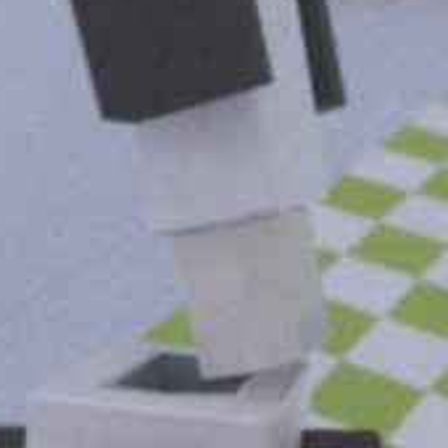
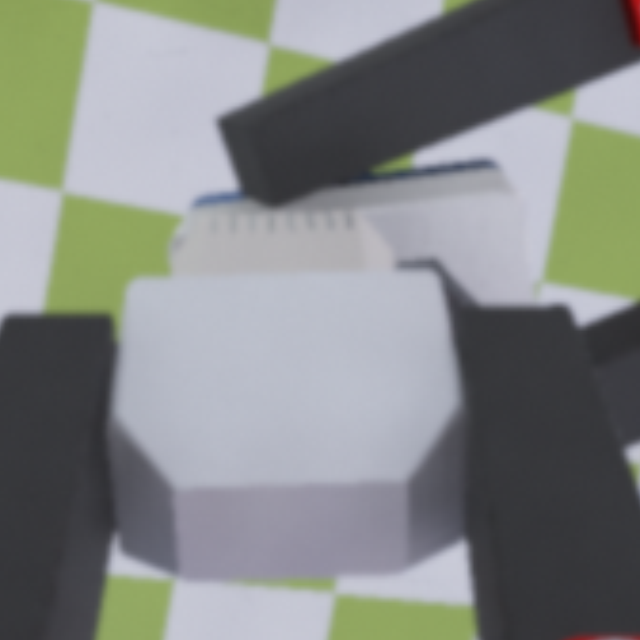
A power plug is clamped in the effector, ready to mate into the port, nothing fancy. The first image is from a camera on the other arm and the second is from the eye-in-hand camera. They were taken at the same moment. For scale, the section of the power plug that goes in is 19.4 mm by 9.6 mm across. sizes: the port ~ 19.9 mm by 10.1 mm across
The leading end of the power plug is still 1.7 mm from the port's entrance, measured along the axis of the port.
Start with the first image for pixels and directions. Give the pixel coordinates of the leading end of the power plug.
(273, 355)
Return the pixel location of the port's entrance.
(186, 373)
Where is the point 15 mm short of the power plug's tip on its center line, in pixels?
(246, 210)
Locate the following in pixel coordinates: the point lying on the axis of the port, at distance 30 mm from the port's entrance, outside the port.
(206, 58)
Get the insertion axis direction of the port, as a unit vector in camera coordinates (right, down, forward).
[-0.06, 0.96, 0.26]
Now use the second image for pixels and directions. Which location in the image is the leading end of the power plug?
(282, 261)
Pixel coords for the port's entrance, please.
(360, 335)
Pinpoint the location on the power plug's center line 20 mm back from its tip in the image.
(286, 374)
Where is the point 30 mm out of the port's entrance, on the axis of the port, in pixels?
(367, 430)
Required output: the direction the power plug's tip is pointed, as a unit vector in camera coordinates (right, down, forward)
[-0.05, -0.50, 0.87]
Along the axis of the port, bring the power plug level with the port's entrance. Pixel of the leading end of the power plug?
(283, 258)
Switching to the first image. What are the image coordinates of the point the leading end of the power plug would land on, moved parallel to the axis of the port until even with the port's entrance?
(272, 371)
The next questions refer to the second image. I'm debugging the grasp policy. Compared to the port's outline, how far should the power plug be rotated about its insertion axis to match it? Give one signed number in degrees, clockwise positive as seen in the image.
-6°
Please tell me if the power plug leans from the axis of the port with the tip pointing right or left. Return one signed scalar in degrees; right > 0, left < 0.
-2
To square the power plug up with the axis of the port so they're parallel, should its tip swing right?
Yes
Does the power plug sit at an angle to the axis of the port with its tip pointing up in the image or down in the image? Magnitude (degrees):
15° up
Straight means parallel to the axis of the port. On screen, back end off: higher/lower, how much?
Lower, 15°
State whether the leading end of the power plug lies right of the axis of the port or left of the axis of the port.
Left
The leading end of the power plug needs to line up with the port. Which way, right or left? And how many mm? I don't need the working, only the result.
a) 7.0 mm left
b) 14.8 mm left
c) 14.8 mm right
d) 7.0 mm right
d
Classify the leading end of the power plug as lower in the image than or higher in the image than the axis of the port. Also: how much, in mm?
7.1 mm higher
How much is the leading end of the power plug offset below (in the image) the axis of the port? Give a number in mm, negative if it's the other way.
-7.1
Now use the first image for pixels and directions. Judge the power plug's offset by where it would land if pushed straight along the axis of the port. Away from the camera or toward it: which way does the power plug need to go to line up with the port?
toward
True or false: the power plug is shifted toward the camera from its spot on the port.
False
